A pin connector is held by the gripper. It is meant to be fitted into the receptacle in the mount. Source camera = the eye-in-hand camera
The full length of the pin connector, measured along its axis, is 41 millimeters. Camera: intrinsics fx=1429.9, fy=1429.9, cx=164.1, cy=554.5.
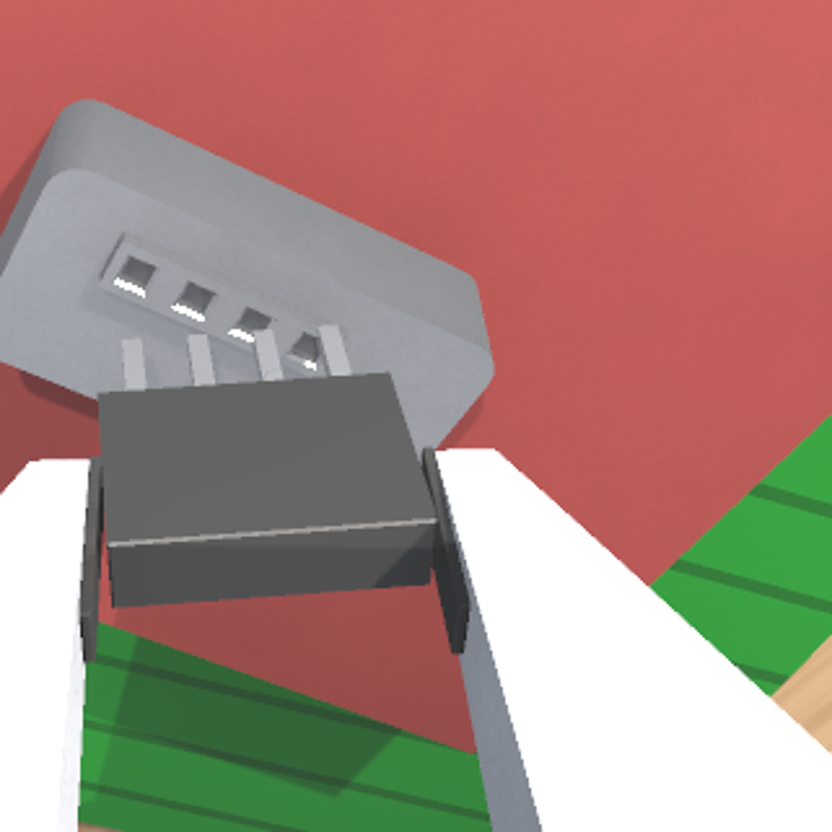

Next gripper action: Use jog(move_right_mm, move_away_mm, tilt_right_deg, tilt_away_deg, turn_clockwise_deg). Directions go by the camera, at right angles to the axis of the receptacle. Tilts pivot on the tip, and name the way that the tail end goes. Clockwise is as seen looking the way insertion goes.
jog(-0.6, -1.6, -6, 2, 28)
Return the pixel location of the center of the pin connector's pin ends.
(229, 340)
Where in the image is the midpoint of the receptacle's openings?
(224, 313)
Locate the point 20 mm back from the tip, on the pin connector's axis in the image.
(248, 438)
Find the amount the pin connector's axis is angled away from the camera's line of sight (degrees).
34
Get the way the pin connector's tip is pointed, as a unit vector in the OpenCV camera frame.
[-0.07, -0.66, 0.75]
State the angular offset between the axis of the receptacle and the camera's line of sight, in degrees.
35
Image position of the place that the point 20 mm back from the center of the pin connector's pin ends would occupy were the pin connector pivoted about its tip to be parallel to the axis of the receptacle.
(229, 445)
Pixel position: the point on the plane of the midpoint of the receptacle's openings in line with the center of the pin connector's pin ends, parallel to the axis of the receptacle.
(229, 324)
